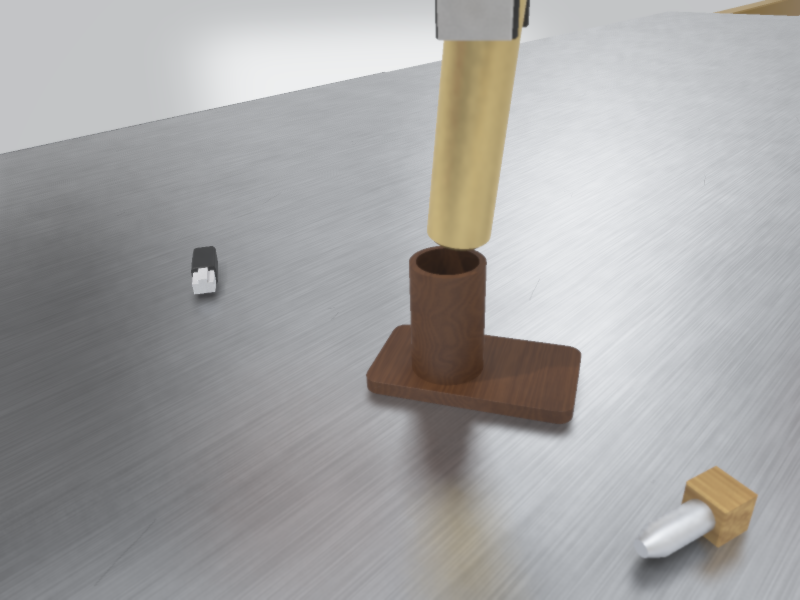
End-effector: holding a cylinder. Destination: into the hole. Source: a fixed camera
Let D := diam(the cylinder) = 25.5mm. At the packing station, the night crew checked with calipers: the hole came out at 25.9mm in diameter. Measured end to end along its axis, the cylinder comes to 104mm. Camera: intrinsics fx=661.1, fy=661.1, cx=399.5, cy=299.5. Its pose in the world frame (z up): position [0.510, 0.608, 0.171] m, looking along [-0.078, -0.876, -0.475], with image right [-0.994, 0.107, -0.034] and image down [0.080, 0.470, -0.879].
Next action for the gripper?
Tilt the cylinder's back end 5.5° to the left and 5.8° further from the camera, pivoting on its leading end. Shift the cylinder 4.2 mm to the left and 1.1 mm nearer to the camera. Then slide it straight in.
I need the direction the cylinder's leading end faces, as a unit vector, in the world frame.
[0.08, -0.12, -0.99]
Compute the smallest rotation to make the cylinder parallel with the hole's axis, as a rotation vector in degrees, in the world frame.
[7, 4, 0]
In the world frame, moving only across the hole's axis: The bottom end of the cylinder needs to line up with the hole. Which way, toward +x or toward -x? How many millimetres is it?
+x, 4.3 mm
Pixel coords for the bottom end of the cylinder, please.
[458, 237]
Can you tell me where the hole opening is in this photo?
[447, 261]
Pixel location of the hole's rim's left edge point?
[415, 261]
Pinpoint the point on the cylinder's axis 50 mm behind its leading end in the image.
[472, 114]
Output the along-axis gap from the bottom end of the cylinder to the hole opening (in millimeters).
10.0 mm
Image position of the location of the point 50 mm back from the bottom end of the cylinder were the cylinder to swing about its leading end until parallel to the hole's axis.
[459, 110]
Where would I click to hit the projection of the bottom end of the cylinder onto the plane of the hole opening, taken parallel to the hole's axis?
[457, 259]
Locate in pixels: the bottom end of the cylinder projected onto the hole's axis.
[447, 238]
